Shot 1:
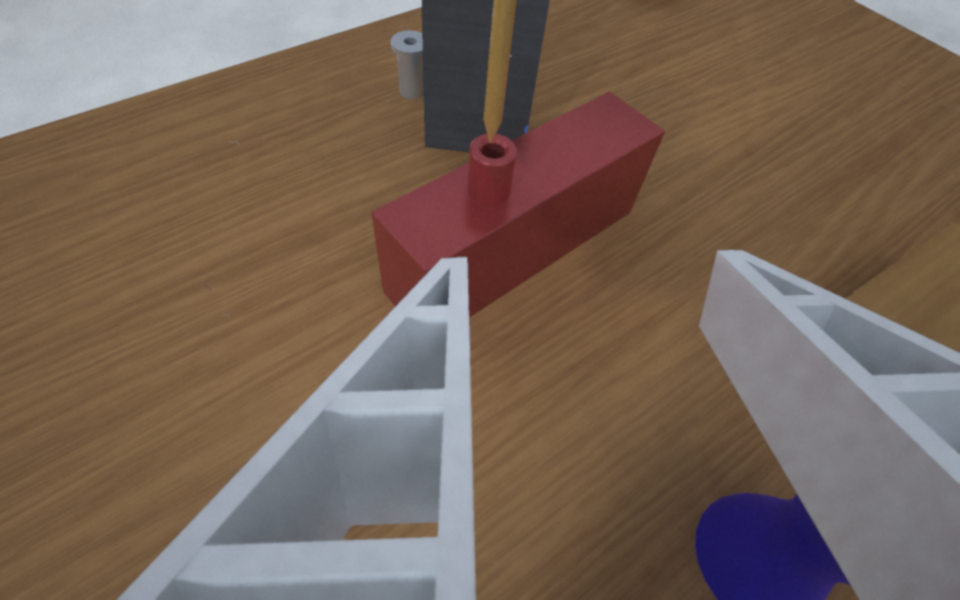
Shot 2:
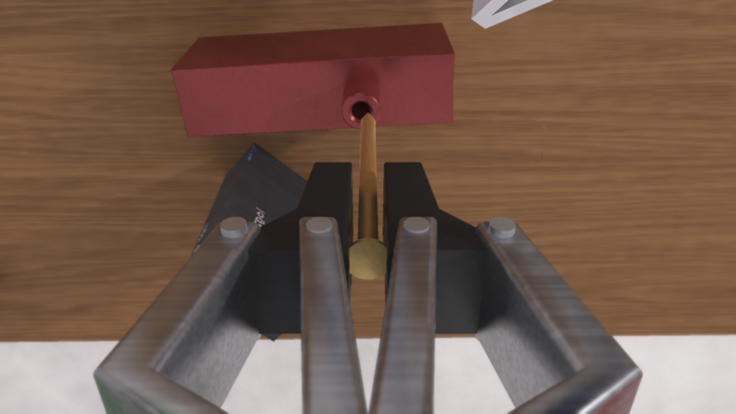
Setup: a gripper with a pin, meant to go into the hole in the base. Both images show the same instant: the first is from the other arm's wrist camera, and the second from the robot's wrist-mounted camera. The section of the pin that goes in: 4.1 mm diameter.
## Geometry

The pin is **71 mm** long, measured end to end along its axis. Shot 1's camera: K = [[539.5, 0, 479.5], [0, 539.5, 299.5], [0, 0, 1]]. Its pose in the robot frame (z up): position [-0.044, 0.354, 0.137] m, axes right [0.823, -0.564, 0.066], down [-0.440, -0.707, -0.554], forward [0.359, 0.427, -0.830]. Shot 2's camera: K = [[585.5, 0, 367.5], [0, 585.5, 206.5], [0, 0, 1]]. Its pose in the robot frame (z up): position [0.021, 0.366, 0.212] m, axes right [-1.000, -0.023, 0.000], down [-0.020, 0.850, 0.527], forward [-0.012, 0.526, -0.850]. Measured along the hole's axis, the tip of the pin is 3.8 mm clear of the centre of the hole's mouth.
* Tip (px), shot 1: (490, 141)
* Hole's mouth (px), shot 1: (493, 148)
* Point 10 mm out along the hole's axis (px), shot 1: (497, 113)
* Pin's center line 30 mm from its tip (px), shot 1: (503, 13)
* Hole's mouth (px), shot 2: (361, 112)
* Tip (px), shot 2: (368, 113)
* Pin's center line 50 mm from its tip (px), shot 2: (368, 203)
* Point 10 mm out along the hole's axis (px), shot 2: (360, 125)
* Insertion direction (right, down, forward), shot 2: [0.00, -0.53, 0.85]
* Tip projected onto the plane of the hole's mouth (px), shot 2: (368, 108)
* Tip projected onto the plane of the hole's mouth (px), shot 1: (489, 153)

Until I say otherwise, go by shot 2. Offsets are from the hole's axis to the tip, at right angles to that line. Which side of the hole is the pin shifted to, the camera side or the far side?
The camera side, 1.1 mm.

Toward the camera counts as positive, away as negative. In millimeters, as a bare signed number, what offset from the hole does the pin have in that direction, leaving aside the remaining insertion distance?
1.1

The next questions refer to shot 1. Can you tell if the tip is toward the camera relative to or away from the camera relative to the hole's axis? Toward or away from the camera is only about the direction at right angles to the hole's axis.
Toward

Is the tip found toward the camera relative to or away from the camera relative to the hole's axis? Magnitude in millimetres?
Toward, 2.2 mm

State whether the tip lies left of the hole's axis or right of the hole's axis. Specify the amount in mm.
Left, 0.9 mm
